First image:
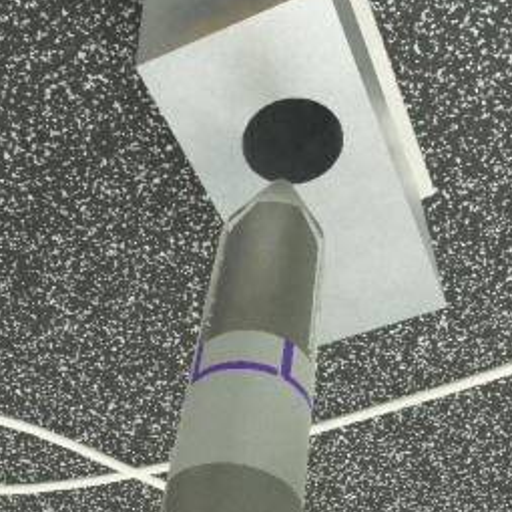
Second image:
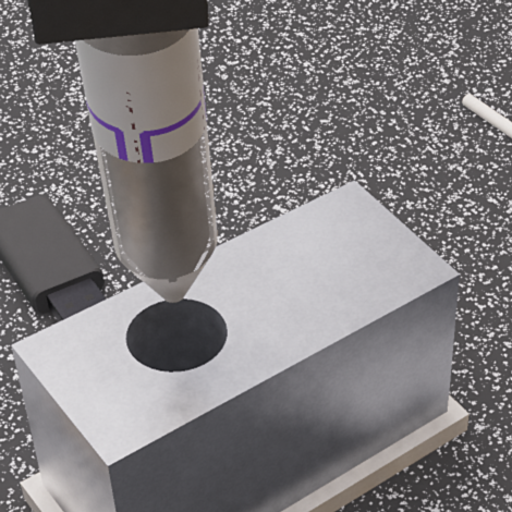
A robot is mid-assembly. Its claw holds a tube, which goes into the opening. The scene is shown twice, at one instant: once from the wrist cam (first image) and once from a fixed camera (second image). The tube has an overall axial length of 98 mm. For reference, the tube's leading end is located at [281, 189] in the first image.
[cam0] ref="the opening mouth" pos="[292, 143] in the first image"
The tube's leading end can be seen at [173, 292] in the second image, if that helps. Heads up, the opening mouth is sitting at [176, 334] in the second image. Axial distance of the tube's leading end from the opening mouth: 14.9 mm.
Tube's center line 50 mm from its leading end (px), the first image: [251, 383]
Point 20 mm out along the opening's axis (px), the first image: [298, 205]
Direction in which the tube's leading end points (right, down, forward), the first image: [0.14, -0.71, 0.69]
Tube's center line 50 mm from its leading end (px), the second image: [148, 113]
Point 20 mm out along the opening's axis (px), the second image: [169, 263]
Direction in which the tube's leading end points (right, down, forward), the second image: [-0.08, 0.61, 0.79]
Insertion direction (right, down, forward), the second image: [-0.07, 0.72, 0.69]
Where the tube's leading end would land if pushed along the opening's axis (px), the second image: [179, 345]
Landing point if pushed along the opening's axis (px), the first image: [277, 143]
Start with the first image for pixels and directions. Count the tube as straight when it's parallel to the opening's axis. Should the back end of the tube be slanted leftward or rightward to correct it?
It should be slanted rightward.
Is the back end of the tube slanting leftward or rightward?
It slants leftward.
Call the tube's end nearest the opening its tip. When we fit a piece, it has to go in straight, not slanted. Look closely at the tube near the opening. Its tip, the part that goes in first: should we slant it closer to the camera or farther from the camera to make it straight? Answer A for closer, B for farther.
A
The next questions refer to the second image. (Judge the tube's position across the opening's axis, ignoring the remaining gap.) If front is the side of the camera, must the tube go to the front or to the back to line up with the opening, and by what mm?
To the back, 2.9 mm.
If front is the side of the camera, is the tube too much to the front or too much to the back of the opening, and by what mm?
Too much to the front, 2.9 mm.
